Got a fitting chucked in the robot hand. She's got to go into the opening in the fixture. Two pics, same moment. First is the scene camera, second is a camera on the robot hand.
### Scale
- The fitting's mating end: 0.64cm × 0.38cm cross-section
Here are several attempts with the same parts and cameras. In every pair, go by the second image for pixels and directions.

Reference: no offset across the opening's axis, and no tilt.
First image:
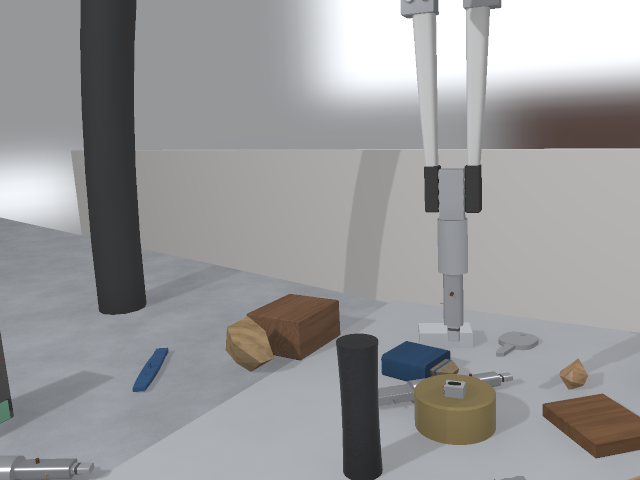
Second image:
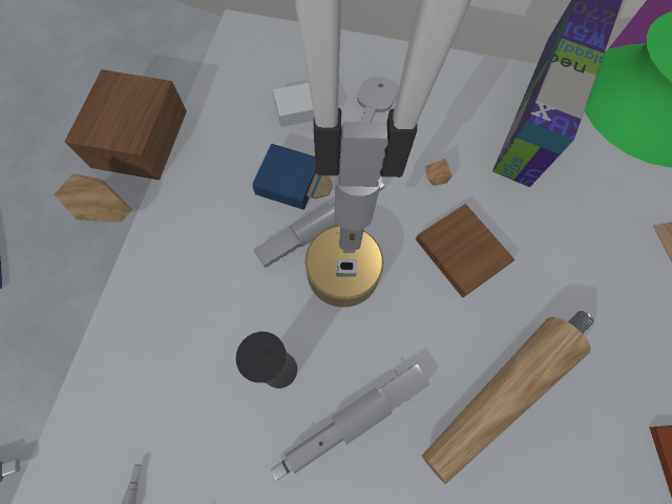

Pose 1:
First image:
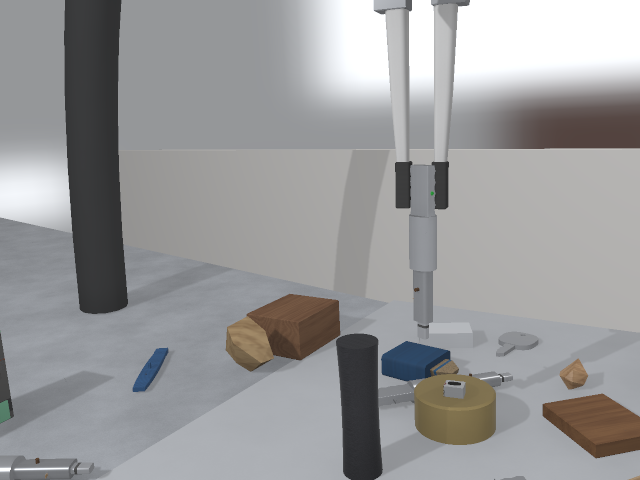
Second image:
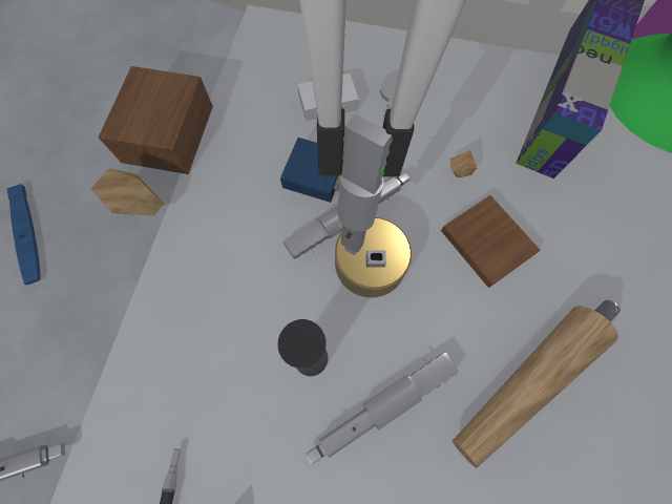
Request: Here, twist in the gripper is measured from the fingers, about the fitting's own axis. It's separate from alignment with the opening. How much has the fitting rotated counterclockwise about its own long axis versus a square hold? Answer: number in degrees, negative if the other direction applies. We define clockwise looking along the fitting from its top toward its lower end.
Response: -32

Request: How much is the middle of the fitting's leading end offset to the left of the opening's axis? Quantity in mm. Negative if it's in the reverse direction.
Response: 14.2

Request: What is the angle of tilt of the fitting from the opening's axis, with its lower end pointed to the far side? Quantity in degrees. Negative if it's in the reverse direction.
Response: -1

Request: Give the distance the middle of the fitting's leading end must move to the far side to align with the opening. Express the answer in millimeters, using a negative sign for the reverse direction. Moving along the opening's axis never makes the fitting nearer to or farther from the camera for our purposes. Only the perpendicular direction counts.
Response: 9.5
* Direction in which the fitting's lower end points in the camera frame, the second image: [-0.02, 0.35, 0.94]

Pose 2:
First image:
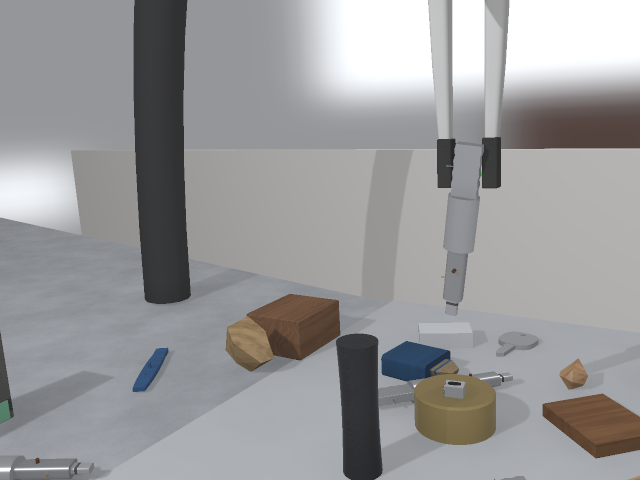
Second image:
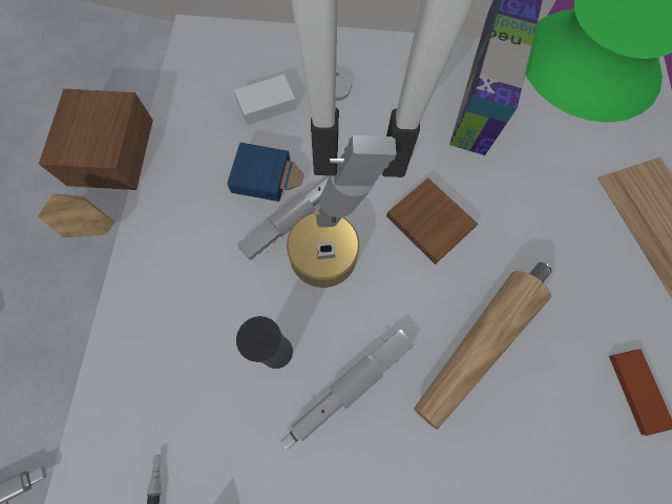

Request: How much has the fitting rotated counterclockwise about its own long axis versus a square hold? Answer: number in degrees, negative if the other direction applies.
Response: 3

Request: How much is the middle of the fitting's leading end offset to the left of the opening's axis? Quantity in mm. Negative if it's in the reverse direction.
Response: 1.1

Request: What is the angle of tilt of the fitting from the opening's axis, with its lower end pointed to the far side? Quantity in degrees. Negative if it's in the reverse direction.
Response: 9

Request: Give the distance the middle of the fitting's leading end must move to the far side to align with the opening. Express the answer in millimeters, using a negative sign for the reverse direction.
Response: 1.0
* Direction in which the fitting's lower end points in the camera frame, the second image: [-0.18, 0.17, 0.97]
